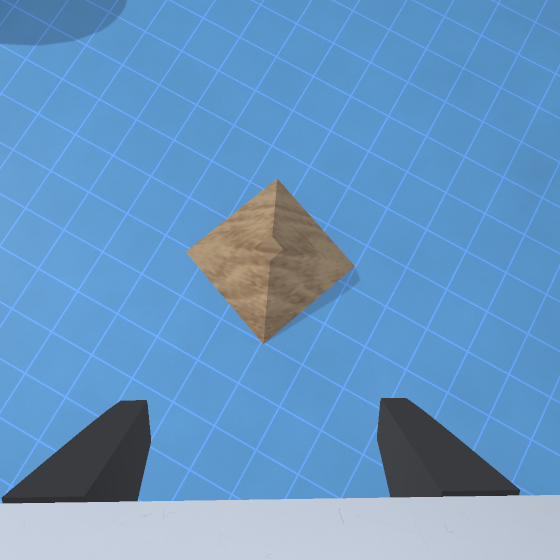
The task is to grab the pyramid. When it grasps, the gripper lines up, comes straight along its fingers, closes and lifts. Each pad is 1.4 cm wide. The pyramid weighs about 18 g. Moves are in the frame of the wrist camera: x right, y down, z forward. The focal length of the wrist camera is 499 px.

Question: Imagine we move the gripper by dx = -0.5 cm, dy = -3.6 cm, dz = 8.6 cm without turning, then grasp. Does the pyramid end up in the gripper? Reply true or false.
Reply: false

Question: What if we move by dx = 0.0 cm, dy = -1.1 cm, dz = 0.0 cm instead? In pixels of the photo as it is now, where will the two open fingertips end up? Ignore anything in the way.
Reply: (149, 383) and (378, 381)

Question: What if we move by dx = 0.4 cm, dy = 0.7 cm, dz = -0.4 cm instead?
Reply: (159, 448) and (394, 445)

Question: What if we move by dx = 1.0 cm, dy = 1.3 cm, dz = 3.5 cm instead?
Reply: (203, 428) and (387, 426)
